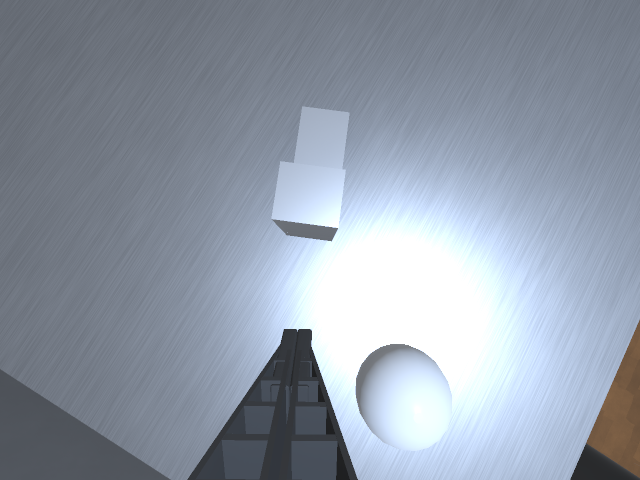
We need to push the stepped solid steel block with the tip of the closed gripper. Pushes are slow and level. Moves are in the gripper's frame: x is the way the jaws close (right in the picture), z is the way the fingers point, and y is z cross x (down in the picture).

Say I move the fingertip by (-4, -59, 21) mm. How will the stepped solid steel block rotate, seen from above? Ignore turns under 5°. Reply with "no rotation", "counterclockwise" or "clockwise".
clockwise
